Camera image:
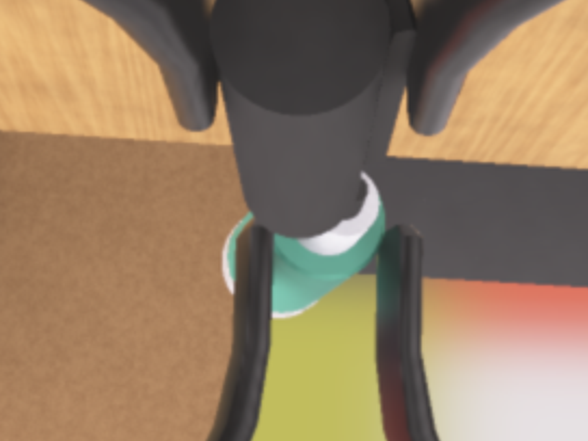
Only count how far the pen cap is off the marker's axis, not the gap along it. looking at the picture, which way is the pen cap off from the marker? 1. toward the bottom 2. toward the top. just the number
1
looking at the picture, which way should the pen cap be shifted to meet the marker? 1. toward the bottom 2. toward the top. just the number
2
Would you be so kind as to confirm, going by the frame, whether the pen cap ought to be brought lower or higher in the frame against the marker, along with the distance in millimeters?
Higher, 2.0 mm
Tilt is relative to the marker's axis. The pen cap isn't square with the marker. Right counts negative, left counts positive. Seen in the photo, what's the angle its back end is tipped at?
14°
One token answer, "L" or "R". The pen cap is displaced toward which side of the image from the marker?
L
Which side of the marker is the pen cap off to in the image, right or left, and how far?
Left, 9.7 mm
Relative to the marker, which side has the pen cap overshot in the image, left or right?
Left
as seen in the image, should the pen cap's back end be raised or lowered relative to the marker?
it should be raised.
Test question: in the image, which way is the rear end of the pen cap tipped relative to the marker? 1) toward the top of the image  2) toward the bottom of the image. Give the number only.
2
